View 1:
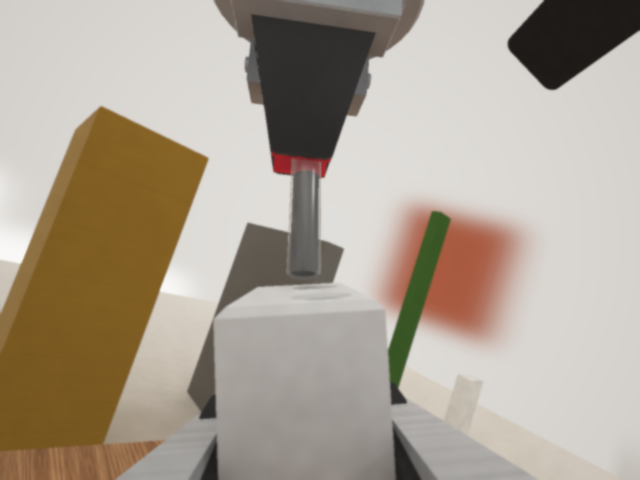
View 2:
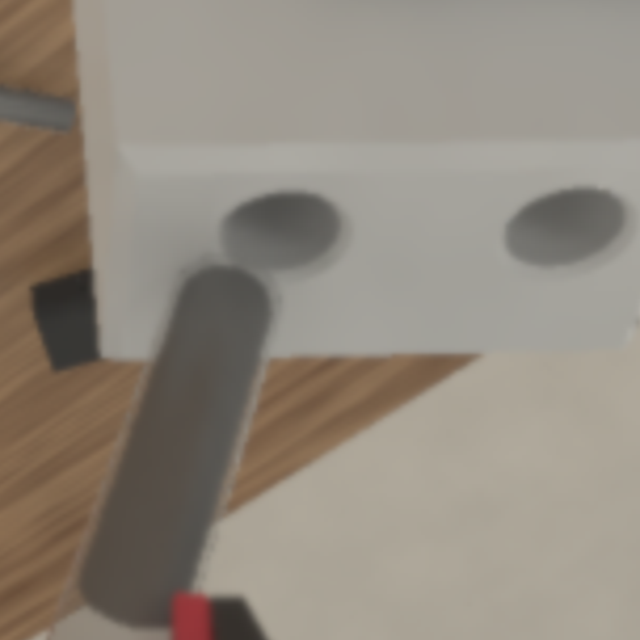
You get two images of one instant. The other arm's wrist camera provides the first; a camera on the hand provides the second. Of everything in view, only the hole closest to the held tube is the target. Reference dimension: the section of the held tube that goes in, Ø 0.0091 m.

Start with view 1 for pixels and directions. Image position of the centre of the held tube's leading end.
(303, 275)
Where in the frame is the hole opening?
(315, 287)
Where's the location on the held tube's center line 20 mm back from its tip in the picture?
(305, 209)
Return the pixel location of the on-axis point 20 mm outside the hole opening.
(311, 209)
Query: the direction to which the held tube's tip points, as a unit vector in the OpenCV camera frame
[-0.01, 0.92, -0.40]
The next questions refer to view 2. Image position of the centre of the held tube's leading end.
(230, 290)
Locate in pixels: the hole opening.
(281, 240)
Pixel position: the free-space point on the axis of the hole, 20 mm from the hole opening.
(316, 444)
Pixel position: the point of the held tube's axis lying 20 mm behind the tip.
(170, 477)
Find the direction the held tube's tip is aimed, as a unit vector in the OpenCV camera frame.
[0.28, -0.68, 0.68]
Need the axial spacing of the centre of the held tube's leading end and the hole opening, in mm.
2.9
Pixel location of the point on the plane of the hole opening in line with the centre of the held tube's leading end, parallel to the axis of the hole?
(226, 262)
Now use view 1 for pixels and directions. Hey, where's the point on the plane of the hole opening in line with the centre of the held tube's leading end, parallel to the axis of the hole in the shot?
(304, 286)
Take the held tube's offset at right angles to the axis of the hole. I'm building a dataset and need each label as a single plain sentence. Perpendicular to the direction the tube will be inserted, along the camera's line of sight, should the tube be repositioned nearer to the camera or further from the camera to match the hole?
It should be repositioned nearer to the camera.
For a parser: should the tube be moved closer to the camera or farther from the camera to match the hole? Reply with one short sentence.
It should be moved closer to the camera.
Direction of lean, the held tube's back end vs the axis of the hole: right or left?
right
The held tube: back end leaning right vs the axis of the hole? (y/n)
yes
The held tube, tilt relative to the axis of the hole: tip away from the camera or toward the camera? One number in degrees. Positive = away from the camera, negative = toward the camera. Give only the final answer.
-20
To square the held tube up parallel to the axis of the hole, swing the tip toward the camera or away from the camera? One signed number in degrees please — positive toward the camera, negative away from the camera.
-20
